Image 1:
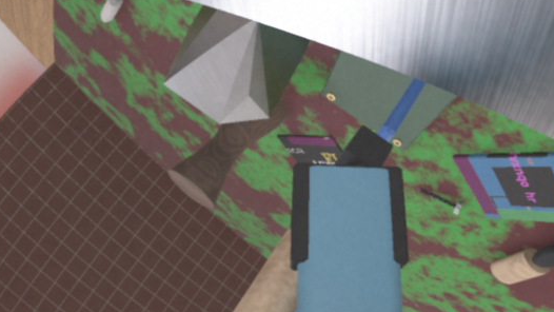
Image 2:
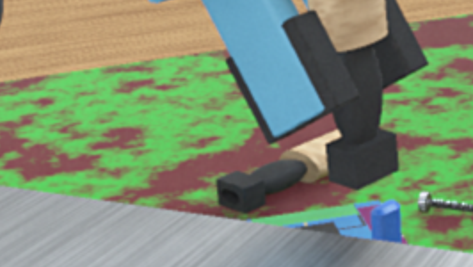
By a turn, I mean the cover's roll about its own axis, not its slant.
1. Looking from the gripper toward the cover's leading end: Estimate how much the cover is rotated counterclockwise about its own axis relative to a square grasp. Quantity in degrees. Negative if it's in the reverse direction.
-11
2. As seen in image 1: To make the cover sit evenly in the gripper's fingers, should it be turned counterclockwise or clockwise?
Counterclockwise
